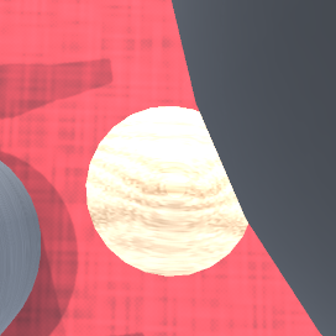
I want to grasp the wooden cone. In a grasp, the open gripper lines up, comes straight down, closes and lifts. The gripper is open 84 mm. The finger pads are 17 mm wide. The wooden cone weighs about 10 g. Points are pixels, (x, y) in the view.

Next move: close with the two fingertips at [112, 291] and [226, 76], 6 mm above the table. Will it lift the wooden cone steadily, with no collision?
No.
